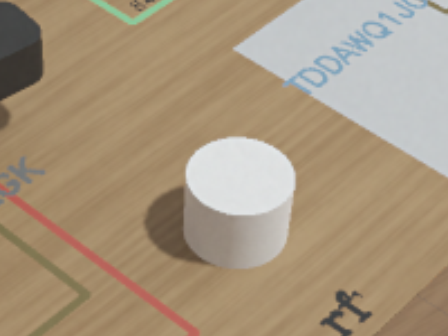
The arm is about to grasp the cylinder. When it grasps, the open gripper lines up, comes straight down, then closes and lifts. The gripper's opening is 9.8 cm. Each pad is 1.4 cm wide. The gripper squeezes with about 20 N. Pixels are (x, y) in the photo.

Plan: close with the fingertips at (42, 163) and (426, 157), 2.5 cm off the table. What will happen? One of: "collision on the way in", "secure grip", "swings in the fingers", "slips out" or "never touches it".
never touches it
